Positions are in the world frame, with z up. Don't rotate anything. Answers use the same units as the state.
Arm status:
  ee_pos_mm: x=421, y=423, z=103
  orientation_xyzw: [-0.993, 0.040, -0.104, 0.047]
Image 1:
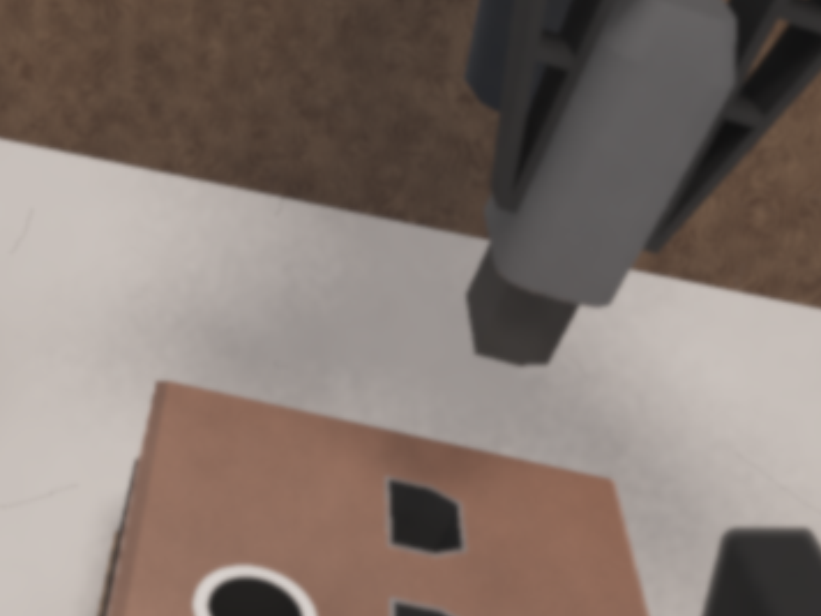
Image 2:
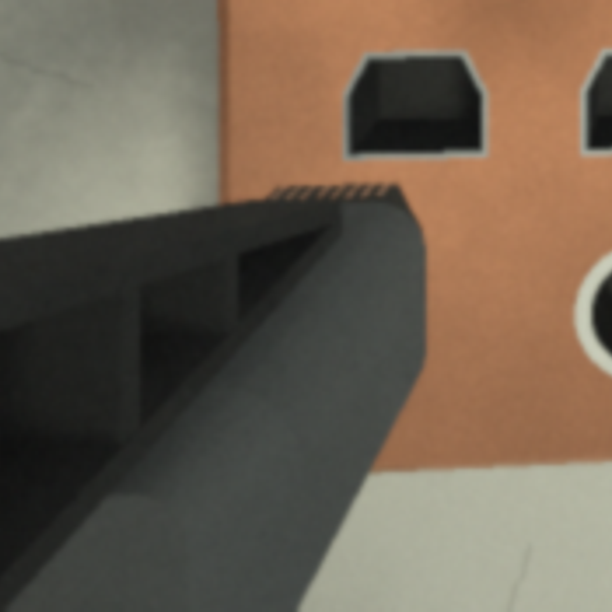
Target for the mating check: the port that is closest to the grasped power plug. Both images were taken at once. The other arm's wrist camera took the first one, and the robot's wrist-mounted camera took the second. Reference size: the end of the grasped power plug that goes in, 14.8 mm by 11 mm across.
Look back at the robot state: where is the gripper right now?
x=421, y=423, z=103

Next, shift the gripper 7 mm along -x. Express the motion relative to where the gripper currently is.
x=-7, y=0, z=0
